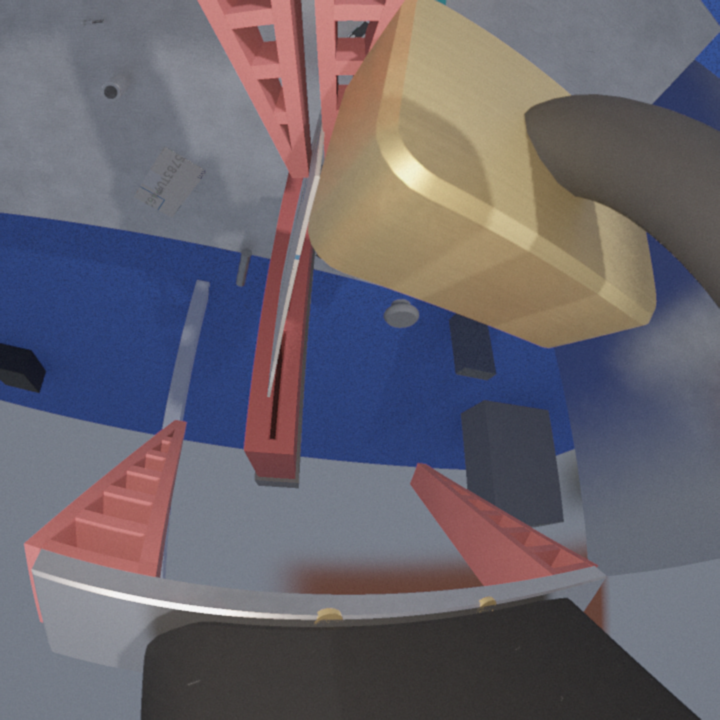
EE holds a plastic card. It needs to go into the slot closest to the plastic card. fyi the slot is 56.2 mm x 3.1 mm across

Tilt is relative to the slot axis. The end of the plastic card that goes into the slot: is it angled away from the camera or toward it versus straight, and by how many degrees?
Toward the camera, 3.0°

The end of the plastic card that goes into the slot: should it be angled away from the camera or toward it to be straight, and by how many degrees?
Away from the camera, 3.0°

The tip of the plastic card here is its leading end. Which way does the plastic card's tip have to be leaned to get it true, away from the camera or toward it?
Away

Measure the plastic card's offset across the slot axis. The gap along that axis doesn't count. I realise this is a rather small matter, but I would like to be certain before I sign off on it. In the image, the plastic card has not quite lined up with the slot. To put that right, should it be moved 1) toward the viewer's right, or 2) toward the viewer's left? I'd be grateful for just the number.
2

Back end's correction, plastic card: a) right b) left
b

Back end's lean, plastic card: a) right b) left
a

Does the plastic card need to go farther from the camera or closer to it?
Closer to the camera, by 0.9 mm.
